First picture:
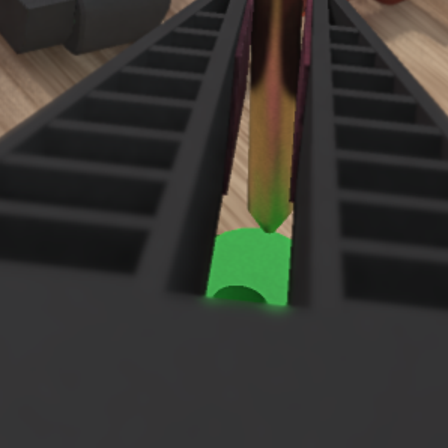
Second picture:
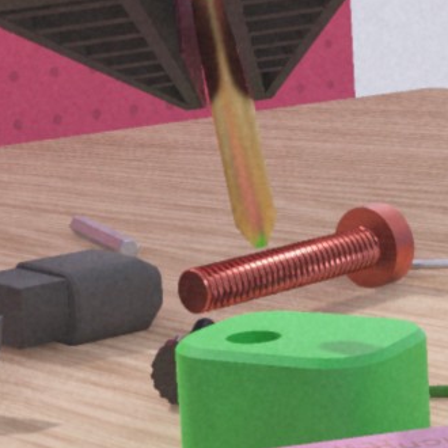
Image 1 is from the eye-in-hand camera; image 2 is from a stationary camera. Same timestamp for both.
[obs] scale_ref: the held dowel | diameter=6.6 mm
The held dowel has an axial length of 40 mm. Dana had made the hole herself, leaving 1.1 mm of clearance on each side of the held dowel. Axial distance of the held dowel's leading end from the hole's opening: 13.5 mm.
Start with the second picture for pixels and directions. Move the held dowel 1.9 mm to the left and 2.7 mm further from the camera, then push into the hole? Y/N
No. That move goes the wrong way. Tilt the held dowel's upper end 8° to the right and 4° nearer to the camera, pivoting on its leading end. Move the held dowel 1.9 mm to the left and 2.7 mm nearer to the camera. Then slide it straight in.
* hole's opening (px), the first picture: [240, 306]
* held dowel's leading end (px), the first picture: [269, 229]
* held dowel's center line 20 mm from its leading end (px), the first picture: [273, 111]
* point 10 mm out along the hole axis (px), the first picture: [251, 257]
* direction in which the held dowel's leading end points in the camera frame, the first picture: [-0.02, 0.87, 0.50]
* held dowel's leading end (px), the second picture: [261, 246]
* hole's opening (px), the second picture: [253, 337]
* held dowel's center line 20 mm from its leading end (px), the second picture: [235, 119]
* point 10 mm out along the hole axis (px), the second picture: [249, 273]
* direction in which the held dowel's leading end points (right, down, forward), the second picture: [0.20, 0.98, 0.06]
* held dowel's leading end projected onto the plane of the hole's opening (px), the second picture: [266, 332]
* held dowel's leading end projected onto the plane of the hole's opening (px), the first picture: [254, 295]

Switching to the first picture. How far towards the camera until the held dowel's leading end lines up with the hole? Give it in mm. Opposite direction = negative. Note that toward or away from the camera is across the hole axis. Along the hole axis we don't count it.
2.8

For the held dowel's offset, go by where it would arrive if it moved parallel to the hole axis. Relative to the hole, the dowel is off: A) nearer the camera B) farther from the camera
B
